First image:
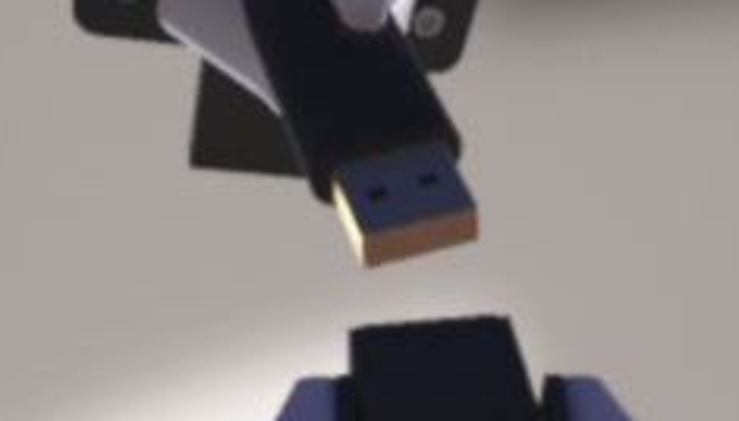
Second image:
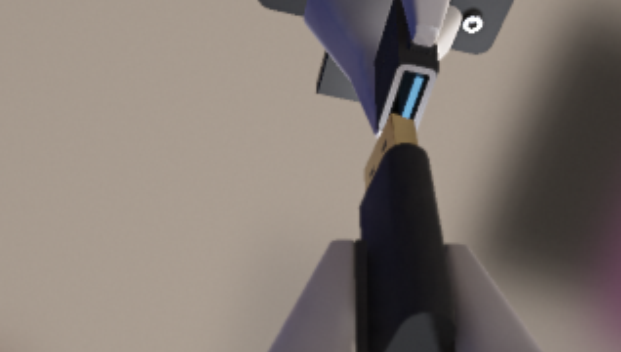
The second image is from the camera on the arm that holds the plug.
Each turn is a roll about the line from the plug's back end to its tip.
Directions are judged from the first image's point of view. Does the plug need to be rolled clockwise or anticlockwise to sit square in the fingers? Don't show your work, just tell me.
clockwise
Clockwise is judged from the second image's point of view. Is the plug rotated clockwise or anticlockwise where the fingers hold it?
clockwise
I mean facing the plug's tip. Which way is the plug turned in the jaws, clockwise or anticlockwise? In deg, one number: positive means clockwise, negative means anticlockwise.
-19
